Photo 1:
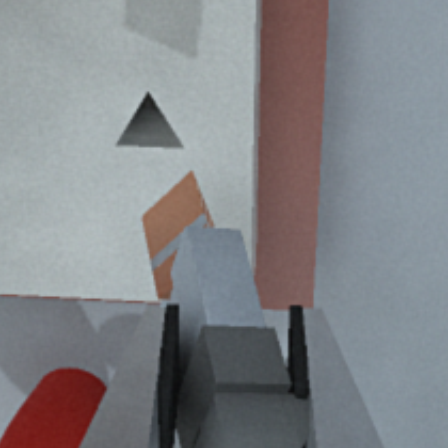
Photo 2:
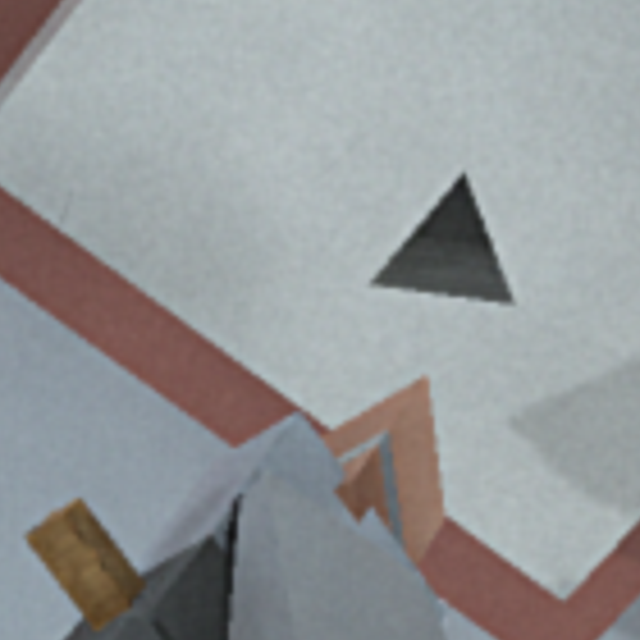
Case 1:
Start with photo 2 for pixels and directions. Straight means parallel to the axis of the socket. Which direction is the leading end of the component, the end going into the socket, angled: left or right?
right
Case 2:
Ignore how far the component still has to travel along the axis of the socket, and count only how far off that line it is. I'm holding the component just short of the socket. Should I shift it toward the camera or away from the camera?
I should shift it toward the camera.
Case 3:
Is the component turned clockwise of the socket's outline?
Yes.
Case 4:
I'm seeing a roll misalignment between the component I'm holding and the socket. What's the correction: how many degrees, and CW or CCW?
14° CCW
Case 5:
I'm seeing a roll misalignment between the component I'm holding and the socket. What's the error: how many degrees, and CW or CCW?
14° CW
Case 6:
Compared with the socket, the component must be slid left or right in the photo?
Right
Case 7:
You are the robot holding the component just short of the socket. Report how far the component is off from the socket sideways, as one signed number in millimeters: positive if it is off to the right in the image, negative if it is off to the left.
-7.3 mm
